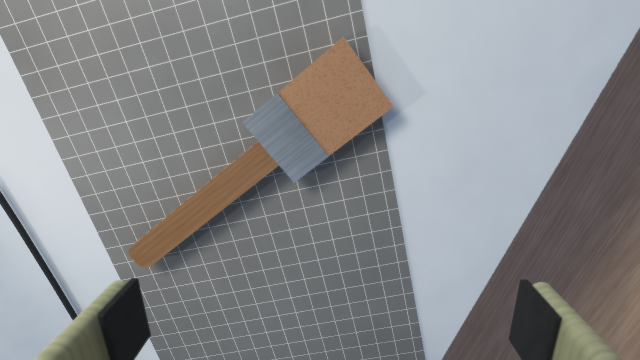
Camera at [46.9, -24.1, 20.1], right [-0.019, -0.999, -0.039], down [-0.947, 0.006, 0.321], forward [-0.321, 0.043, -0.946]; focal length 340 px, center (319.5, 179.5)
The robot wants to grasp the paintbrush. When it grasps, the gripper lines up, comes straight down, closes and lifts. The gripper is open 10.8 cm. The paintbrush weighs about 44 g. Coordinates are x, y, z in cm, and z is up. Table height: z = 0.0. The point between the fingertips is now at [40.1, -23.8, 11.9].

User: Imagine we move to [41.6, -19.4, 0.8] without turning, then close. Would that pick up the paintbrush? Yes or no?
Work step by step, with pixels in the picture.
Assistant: Open fingertips: [166, 161] and [346, 159]
Their height above the table: 0.8 cm
Way in: clear.
The fingers overlap it by 0.5 cm from their tips.
Width at the pads: 7.0 cm
Once gripped, the pads press on it about 5° from head-on.
Weight: about 44 g
Center of mass: [265, 154], 0.9 cm horizontally from the middle of where it's gripped
The pads can hold that.
Answer: Yes

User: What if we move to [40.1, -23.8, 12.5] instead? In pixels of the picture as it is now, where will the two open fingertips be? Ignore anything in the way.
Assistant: [134, 321] and [524, 325]

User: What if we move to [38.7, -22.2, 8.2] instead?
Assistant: [161, 275] and [422, 276]
